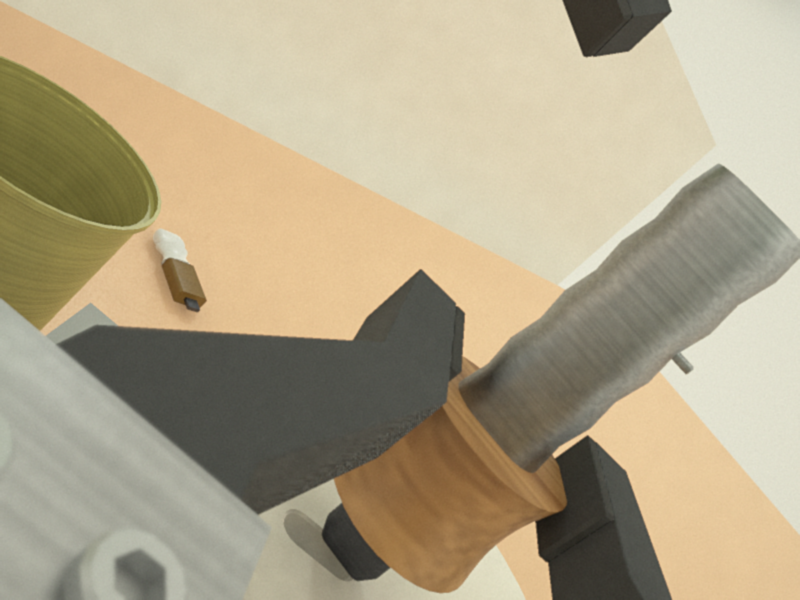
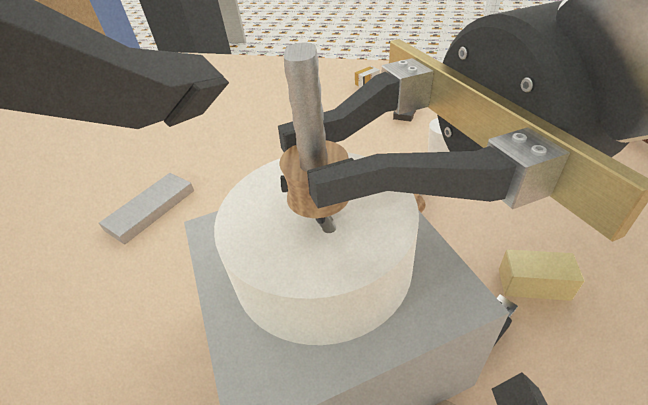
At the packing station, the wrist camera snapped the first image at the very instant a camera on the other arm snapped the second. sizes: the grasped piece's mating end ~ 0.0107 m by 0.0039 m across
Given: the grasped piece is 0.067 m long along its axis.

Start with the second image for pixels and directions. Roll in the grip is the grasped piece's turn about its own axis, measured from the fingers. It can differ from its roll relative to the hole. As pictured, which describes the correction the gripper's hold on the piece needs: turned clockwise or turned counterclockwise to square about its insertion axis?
It needs to be turned counterclockwise.
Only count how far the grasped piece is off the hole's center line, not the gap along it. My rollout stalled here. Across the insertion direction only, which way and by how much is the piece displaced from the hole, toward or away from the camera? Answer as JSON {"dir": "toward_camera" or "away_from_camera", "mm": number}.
{"dir": "away_from_camera", "mm": 3.0}
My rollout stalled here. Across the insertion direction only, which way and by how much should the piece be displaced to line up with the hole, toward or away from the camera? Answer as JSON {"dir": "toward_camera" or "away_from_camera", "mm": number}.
{"dir": "toward_camera", "mm": 3.0}
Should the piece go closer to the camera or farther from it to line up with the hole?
Closer
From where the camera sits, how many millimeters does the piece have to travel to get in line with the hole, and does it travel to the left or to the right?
1.8 mm, to the right
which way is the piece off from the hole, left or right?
left
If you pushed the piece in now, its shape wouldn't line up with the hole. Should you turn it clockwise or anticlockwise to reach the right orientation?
Turn it anticlockwise.
